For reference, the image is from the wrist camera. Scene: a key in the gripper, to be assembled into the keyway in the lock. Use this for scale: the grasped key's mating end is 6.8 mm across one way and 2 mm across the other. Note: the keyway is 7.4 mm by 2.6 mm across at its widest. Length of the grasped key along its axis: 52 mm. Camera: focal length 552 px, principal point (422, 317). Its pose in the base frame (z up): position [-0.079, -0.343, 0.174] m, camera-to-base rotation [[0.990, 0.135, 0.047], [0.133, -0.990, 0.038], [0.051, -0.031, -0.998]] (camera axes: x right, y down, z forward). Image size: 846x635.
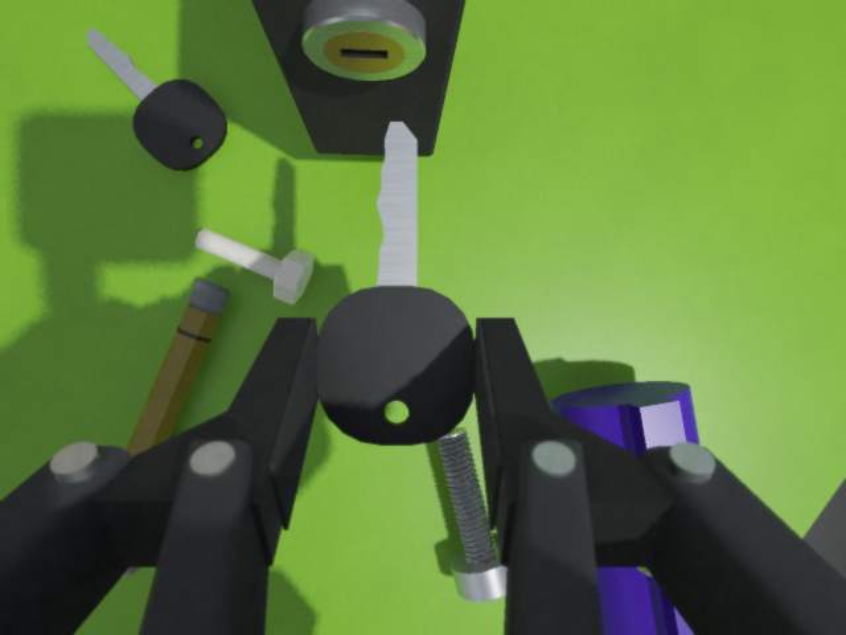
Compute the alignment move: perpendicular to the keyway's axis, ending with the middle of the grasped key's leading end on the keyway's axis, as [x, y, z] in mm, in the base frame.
[-5.1, -0.6, 4.7]
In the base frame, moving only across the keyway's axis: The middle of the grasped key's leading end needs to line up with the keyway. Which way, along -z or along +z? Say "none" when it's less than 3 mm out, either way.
+z
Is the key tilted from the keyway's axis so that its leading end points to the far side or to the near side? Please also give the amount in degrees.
near side, 0.8°
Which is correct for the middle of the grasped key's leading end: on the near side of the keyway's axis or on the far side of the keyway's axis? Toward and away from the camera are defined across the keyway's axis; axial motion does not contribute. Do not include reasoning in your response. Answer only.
far side
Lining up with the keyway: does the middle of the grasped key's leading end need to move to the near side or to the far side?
near side
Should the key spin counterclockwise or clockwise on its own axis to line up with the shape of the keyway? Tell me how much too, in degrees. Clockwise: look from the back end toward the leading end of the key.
clockwise, 2.9°
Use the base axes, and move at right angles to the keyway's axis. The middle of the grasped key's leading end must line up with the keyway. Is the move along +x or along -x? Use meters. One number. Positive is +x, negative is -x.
-0.0051
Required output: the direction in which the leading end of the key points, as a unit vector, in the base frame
[-0.13, 0.99, 0.01]
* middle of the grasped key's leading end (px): (396, 124)
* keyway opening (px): (364, 53)
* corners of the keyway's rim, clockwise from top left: (339, 48), (388, 50), (388, 58), (341, 57)
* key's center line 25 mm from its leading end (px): (396, 275)
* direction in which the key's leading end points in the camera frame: [0.00, -1.00, 0.02]
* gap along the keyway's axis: 0.0091 m
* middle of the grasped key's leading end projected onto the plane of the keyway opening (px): (397, 69)
